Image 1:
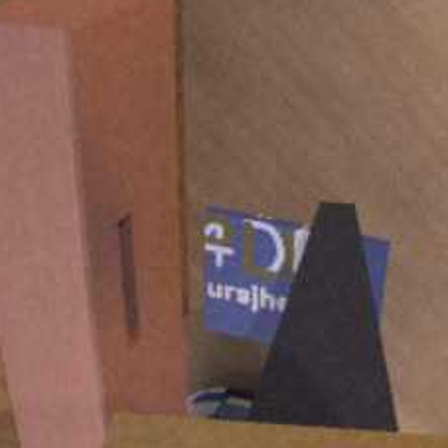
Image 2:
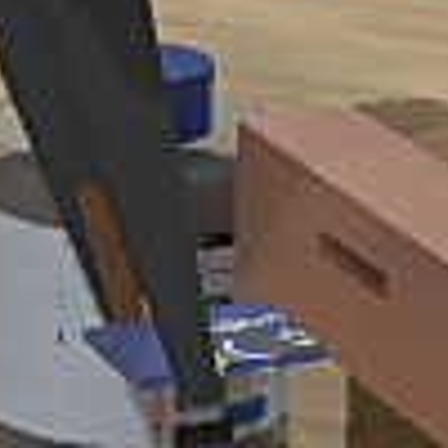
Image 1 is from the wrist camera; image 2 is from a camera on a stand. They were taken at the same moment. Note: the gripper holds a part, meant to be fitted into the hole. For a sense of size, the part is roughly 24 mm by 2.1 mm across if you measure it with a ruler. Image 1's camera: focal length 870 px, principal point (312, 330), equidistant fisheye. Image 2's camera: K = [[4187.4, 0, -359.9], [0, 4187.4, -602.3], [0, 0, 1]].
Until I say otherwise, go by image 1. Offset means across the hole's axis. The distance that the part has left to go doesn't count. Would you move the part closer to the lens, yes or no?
Yes
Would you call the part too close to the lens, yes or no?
No
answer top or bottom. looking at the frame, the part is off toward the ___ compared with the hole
top
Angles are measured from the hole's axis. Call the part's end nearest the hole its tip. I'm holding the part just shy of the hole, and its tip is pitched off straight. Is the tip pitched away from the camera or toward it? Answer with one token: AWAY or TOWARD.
TOWARD
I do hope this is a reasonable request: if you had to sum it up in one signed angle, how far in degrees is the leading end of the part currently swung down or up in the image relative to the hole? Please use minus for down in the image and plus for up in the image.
-1.8°
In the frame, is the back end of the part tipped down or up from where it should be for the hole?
up
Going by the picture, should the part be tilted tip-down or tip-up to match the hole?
tip-up
